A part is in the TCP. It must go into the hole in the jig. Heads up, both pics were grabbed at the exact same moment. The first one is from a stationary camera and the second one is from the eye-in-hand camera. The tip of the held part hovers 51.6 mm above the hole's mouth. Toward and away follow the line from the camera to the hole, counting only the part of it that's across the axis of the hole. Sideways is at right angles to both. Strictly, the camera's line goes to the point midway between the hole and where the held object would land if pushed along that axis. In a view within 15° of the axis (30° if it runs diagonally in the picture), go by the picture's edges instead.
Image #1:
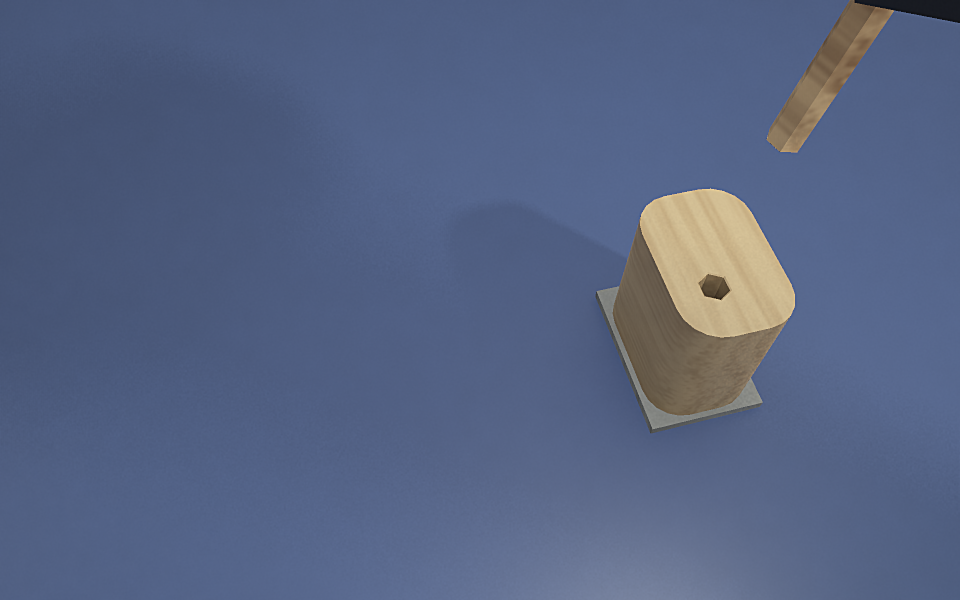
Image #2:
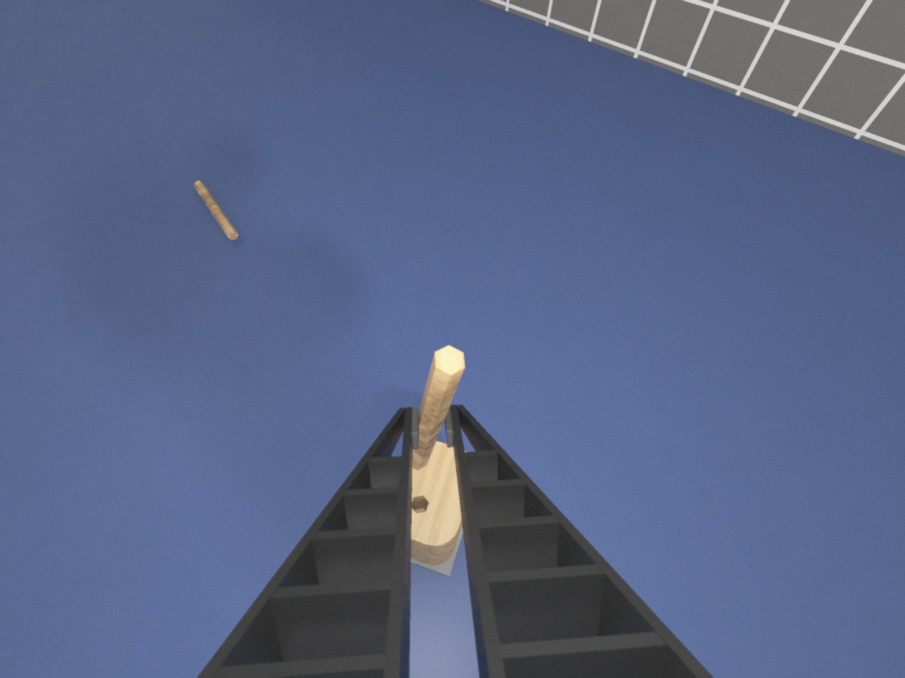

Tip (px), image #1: x=782, y=141
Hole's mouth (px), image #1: x=714, y=286
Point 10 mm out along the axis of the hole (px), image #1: x=725, y=262
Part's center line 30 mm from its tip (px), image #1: x=864, y=16
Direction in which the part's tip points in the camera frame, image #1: [-0.16, 0.55, 0.82]
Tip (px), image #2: x=417, y=460
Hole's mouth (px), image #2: x=419, y=504
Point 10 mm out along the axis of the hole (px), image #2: x=419, y=497
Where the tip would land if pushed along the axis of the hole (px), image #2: x=419, y=503
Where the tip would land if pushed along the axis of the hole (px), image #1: x=714, y=285
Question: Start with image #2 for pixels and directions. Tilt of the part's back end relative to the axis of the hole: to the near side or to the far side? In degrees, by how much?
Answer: Near side, 4°
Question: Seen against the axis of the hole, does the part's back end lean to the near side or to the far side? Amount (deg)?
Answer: Near side, 4°
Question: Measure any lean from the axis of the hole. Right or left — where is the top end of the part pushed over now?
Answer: It is pushed over to the right.
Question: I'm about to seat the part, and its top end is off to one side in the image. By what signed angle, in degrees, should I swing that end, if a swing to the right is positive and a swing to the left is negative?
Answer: -7°
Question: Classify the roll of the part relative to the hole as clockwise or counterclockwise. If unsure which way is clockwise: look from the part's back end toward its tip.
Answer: Counterclockwise
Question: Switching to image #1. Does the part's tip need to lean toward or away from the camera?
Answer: It needs to lean away from the camera.
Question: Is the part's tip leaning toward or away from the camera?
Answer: It's leaning toward the camera.
